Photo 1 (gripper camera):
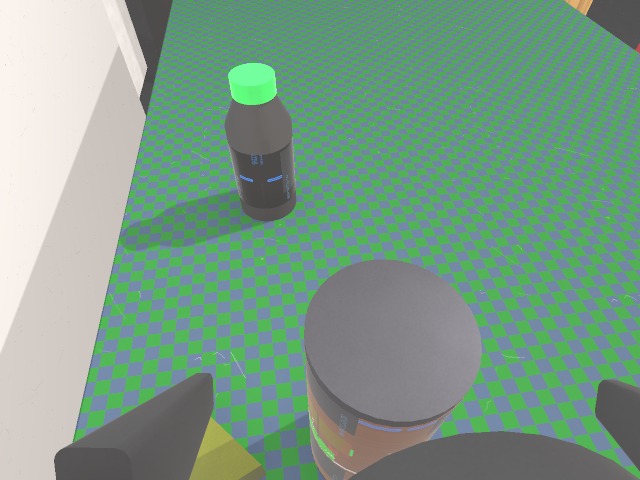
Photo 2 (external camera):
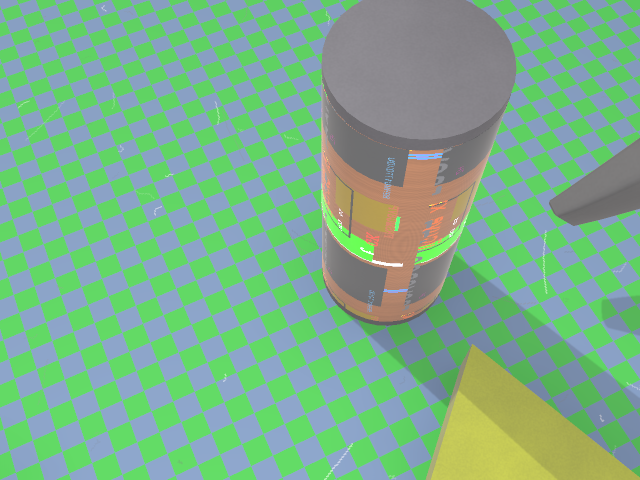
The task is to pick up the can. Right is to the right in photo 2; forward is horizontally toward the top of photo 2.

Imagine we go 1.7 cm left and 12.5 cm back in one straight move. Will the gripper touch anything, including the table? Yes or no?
Yes
